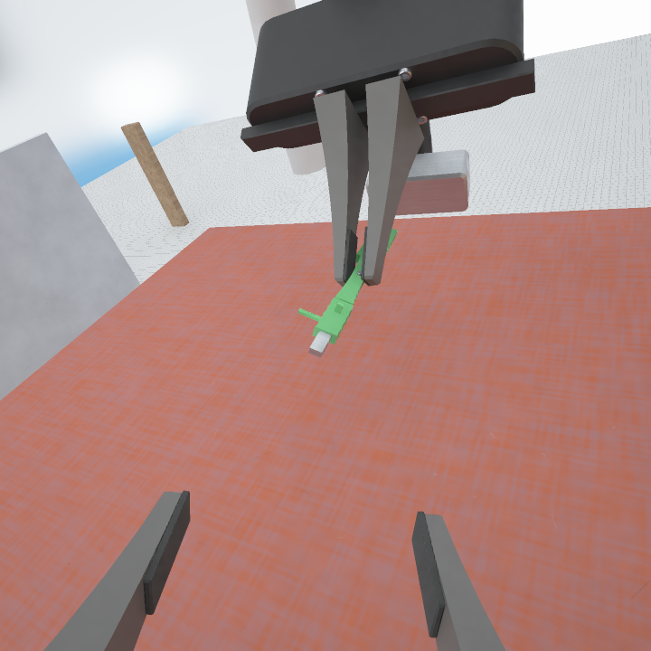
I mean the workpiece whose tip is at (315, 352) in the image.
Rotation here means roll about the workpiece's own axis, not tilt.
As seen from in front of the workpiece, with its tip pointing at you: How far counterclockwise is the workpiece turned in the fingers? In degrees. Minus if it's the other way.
-29
